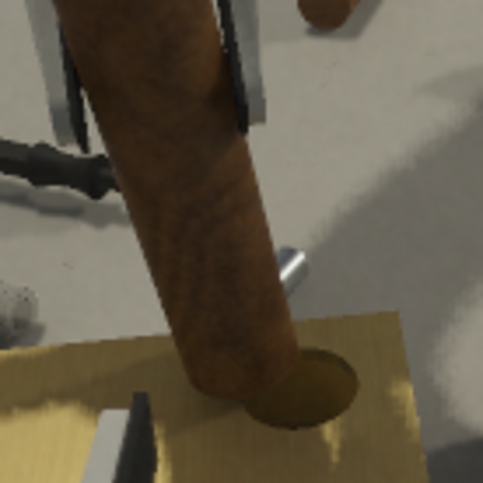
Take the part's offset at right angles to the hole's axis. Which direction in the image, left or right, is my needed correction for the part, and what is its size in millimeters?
Right, 9.3 mm
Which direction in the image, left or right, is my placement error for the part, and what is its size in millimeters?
Left, 9.3 mm
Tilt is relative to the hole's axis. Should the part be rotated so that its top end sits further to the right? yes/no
yes
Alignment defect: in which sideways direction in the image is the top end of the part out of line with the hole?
Left
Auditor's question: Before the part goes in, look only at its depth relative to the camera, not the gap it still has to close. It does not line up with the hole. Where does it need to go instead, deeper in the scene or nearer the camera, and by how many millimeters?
Nearer the camera, 8.4 mm
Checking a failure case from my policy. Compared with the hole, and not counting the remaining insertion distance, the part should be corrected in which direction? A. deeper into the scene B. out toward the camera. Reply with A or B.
B
